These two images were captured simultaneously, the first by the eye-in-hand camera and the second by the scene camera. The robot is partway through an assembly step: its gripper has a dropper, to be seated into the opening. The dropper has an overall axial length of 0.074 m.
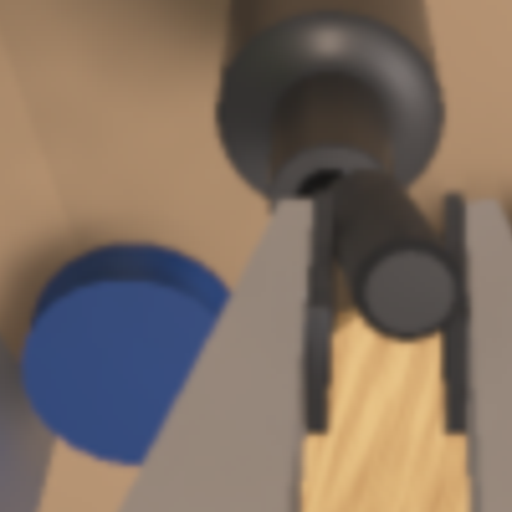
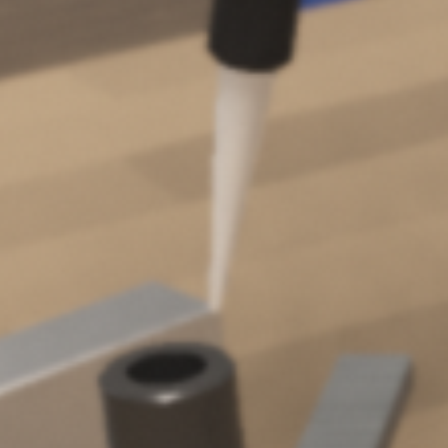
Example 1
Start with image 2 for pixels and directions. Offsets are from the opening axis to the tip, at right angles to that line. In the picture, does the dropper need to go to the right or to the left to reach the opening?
It needs to go to the left.
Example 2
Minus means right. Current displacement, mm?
-6 mm
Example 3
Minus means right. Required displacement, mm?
6 mm
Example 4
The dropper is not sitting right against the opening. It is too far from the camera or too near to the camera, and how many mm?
Too near to the camera, by 1 mm.
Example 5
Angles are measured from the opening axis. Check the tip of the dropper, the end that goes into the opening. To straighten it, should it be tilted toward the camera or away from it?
Toward the camera
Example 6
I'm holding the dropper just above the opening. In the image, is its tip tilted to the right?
No
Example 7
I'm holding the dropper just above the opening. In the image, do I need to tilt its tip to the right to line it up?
Yes
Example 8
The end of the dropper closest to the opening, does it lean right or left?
It leans left.
